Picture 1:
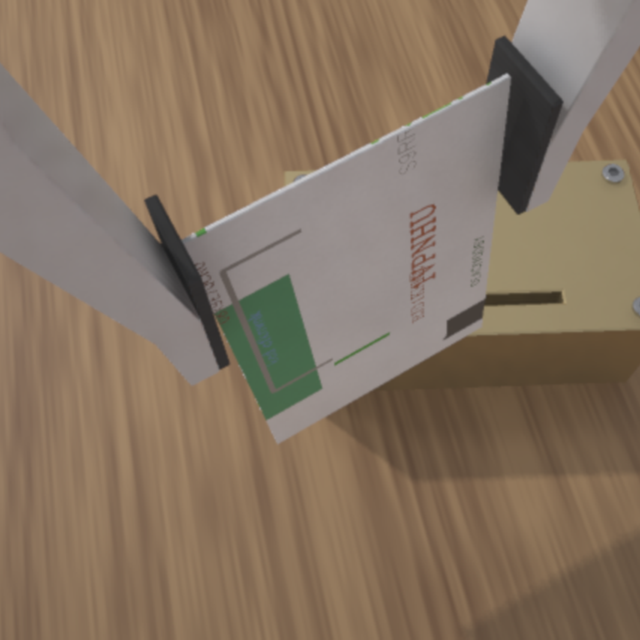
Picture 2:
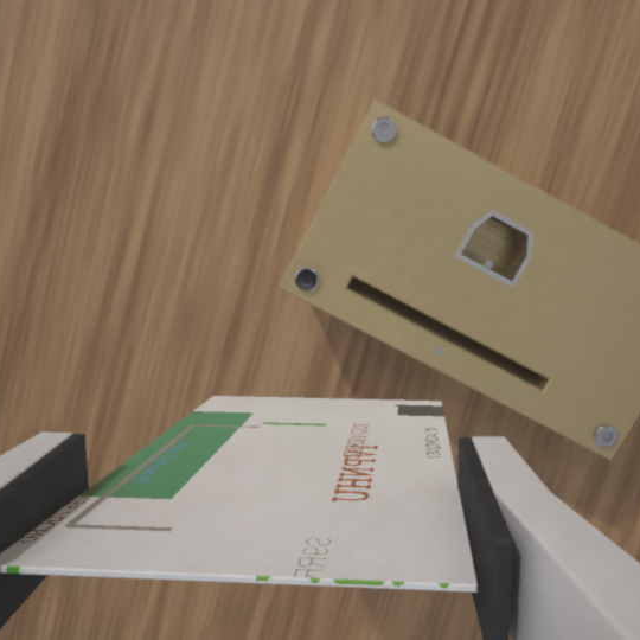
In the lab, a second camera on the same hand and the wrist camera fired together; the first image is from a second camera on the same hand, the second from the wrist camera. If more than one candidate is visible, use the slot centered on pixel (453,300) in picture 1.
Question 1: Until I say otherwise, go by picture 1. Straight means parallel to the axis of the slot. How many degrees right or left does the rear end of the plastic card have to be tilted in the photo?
5° right.
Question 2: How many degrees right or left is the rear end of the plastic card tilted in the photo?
5° left.
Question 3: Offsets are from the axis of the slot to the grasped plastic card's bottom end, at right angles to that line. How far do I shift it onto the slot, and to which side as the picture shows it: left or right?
13.4 mm to the right
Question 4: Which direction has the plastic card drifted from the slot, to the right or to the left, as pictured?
It has drifted to the left.
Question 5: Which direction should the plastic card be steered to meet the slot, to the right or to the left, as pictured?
It should be steered to the right.
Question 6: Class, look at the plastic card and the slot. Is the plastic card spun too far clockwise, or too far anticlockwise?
anticlockwise
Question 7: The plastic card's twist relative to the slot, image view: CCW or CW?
CCW
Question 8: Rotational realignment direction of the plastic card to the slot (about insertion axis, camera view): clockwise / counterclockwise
clockwise
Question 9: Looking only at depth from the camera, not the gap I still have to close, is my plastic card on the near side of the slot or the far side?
It's on the near side.
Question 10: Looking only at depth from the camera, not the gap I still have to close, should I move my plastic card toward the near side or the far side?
Toward the far side.
